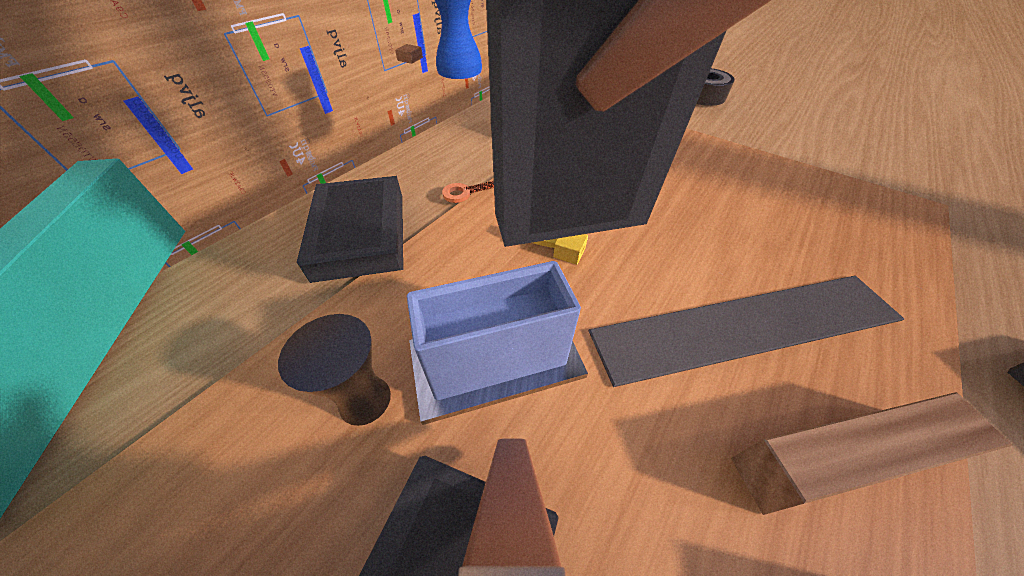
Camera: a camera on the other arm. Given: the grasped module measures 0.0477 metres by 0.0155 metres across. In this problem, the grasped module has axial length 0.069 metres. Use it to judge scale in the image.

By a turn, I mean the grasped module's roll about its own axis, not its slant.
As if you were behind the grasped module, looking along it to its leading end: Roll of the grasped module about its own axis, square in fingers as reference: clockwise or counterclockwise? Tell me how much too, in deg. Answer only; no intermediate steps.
Counterclockwise, 9.1°
